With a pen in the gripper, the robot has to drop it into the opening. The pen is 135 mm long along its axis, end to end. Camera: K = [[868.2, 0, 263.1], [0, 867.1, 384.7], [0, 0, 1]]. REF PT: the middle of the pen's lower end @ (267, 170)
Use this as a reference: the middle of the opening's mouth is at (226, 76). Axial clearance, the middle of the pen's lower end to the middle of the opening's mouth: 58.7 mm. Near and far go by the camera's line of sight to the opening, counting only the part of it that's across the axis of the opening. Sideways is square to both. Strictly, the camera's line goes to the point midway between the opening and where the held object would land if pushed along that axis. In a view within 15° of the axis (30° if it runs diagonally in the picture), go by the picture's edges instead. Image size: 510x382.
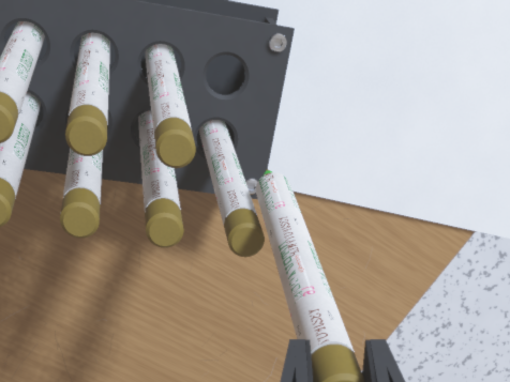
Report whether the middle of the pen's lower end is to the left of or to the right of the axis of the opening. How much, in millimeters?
0 mm

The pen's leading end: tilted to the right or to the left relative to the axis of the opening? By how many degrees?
2° right

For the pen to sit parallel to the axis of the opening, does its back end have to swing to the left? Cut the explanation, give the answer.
no

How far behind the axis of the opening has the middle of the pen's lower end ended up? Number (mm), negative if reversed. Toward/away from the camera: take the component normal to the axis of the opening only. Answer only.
18

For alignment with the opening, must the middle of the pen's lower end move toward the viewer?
yes

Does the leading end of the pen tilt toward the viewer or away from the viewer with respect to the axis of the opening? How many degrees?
1° away
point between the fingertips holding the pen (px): (335, 365)
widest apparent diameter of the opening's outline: 41 px
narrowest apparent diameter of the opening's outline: 39 px
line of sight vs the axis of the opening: 15°
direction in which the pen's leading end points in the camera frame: [-0.11, -0.54, 0.83]
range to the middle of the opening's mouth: 34.4 cm
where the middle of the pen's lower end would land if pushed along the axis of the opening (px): (245, 119)
